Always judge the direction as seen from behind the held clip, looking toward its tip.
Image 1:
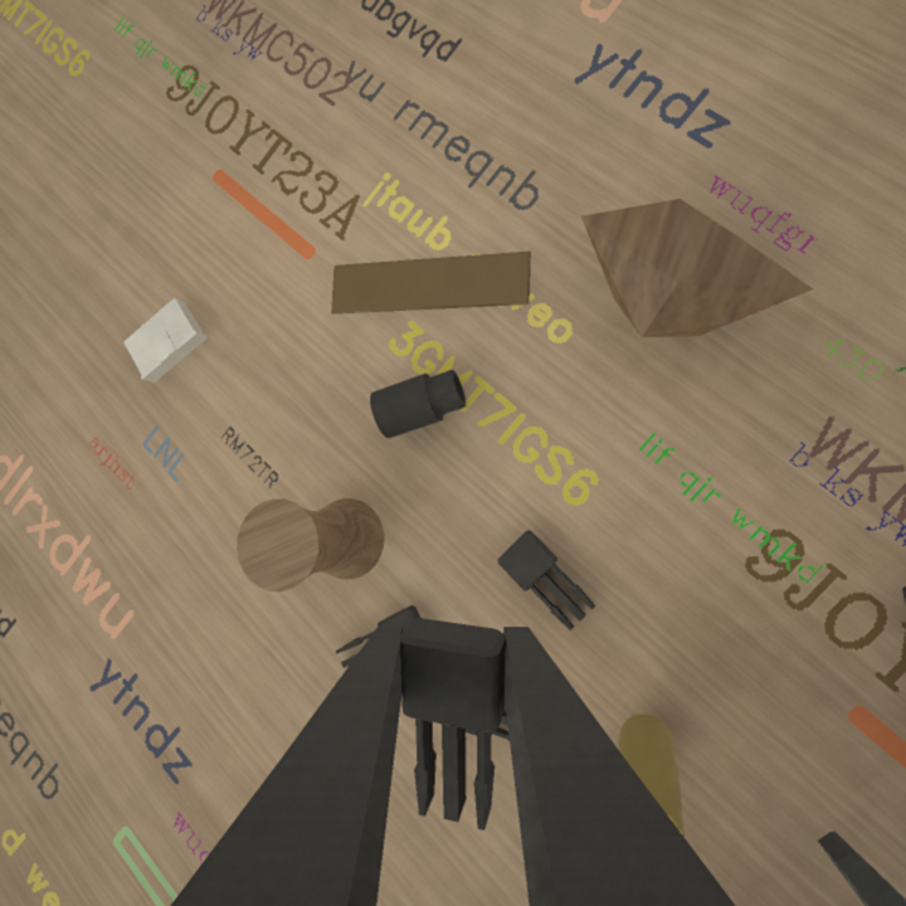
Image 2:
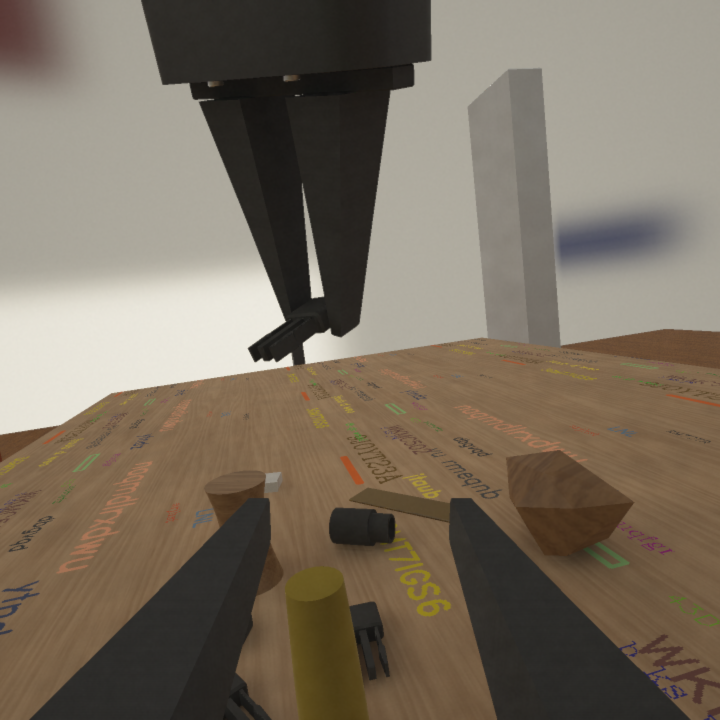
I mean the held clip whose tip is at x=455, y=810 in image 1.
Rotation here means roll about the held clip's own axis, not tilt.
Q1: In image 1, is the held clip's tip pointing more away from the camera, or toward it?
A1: away
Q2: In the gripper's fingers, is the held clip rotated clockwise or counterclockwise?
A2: clockwise
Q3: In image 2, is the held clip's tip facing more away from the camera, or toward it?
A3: toward
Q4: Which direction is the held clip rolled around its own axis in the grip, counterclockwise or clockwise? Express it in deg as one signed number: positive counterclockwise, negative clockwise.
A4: -17
